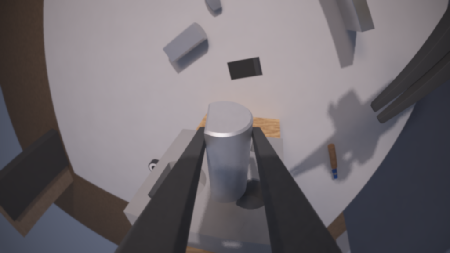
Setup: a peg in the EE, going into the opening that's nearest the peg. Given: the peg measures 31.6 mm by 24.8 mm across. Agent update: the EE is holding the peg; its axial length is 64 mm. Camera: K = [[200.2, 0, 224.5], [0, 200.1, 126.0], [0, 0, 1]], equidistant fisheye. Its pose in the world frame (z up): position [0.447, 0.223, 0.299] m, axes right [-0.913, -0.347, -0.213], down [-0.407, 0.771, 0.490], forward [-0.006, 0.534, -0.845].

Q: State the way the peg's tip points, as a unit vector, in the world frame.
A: [-0.33, 0.93, -0.15]

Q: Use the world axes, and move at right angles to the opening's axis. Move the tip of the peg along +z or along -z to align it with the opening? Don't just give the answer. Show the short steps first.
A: Move right ≈ 20.1 mm, along [-0.92, -0.37, -0.14]
Move to the far side ≈ 6.1 mm, along [0.13, 0.05, -0.99]
z: 20.1 × -0.14 + 6.1 × -0.99 = -8.9 mm
Answer: -z

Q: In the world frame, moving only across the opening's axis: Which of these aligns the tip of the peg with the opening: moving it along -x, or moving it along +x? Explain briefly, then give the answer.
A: Move right ≈ 20.1 mm, along [-0.92, -0.37, -0.14]
Move to the far side ≈ 6.1 mm, along [0.13, 0.05, -0.99]
x: 20.1 × -0.92 + 6.1 × 0.13 = -17.7 mm
Answer: -x

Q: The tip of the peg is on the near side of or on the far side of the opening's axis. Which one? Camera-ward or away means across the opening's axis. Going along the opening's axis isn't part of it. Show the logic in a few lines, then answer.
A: Tip at [225, 185], opening at [250, 192]
Gap along the axis ≈ 13.7 mm
Pushed straight in, it lands at [225, 197]
Its miss has a component of 5.6 px to the near side
Scale that way ≈ 0.93 px/mm
Offset = 5.6 / 0.93 = 6.0 mm
Answer: near side

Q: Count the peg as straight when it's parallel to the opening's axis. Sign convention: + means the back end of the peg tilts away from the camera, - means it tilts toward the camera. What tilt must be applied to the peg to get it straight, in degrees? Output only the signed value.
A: +9

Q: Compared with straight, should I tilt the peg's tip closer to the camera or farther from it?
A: Closer to the camera.

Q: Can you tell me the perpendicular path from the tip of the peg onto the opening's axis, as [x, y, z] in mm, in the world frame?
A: [-17.7, -7.1, -8.8]

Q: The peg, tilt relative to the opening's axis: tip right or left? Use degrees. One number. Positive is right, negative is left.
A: -1

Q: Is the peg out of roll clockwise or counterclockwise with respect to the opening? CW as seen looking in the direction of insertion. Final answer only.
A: counterclockwise

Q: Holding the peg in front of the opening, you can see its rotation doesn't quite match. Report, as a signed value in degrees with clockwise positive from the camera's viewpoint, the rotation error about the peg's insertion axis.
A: -11 degrees

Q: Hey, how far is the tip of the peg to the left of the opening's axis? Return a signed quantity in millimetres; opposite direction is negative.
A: 20.1

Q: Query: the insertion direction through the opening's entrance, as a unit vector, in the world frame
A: [-0.37, 0.93, 0.00]

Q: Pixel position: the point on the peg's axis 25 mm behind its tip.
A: [224, 164]

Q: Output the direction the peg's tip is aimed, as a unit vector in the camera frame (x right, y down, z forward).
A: [0.01, 0.78, 0.62]

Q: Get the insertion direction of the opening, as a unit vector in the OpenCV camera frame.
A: [0.02, 0.87, 0.50]

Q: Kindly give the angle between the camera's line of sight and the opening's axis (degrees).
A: 41

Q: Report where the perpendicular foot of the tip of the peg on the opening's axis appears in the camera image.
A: [251, 181]
